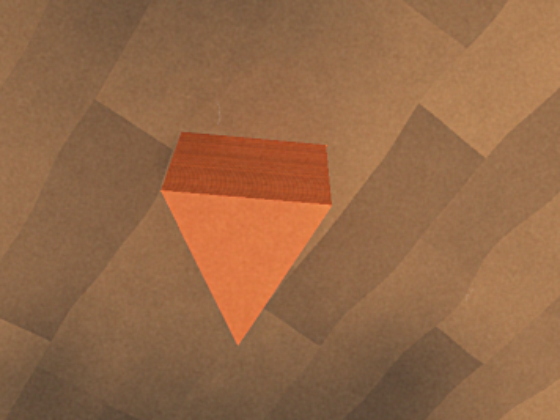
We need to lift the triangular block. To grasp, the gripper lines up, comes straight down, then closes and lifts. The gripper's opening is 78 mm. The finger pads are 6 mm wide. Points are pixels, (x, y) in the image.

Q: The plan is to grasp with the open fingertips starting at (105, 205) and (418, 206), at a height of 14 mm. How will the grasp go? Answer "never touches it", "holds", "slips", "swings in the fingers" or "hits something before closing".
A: holds
